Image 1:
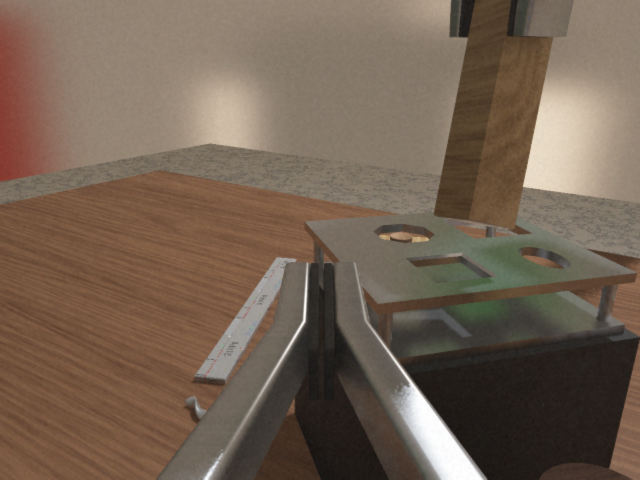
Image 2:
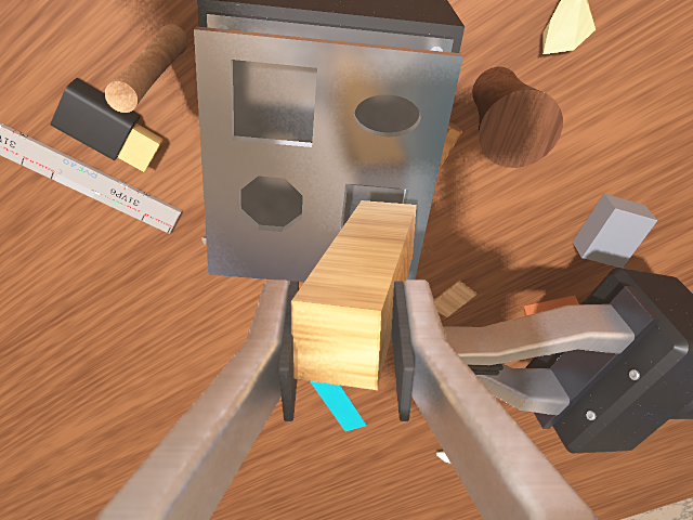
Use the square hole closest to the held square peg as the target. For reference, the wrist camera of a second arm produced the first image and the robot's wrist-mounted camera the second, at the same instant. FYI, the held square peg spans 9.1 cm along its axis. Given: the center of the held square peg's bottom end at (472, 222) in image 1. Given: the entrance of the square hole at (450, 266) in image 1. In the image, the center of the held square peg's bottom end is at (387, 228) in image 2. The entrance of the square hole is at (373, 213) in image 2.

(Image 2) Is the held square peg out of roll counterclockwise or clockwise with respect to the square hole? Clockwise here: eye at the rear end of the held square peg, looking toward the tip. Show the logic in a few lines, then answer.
Across its tip, its midline runs from (362, 226) to (413, 230)
Matched to the square hole, that would run from (362, 224) to (412, 233)
So it's rolled about 6° counterclockwise
Answer: Counterclockwise

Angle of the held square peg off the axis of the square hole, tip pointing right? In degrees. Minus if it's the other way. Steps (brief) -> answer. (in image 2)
Tip at (387, 228)
50 mm back along its center line: (365, 278)
If it were straight, that would be at (397, 318)
The difference has a component of 28.1 px left
At about 3.33 px/mm, that's 28.1 / 3.33 = 8.4 mm
Its rear end leans asin(8.4 / 50) = 10° that way, so its tip points right
Answer: 10

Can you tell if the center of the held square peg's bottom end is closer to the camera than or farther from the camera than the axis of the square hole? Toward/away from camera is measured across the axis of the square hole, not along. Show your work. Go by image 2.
Image 2: tip at (387, 228), square hole at (373, 213)
Image 1: tip at (472, 222), square hole at (450, 266)
Let g be the gap along the axis, d the offset away from image 2's camera, and s the offset to the right in image 2
s ≈ 5.0 mm
In image 2 it looks 6.1 mm out along the axis: 0.52 g + 0.85 d - 0.02 s = 6.1
In image 1 it looks 16.7 mm out along the axis: 0.93 g - 0.25 d - 0.26 s = 16.7
Solving: g = 18.3 mm, d = -3.9 mm
Answer: Closer

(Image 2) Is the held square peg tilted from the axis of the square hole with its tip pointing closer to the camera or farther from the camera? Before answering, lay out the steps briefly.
Tip at (387, 228)
50 mm back along its center line: (365, 278)
If it were straight, that would be at (397, 318)
The difference has a component of 36.0 px closer to the camera
At about 2.55 px/mm, that's 36.0 / 2.55 = 14.1 mm
Its rear end leans asin(14.1 / 50) = 16° that way, so its tip points farther from the camera
Answer: Farther
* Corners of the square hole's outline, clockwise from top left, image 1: (408, 258), (461, 253), (494, 275), (436, 282)
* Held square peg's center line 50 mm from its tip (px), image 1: (500, 85)
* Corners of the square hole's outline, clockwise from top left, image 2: (347, 185), (406, 190), (397, 239), (342, 234)
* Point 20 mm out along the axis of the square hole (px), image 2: (375, 241)
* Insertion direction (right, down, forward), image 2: [0.00, -0.59, 0.81]
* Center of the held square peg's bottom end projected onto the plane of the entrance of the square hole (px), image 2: (384, 203)
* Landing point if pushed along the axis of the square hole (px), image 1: (467, 269)
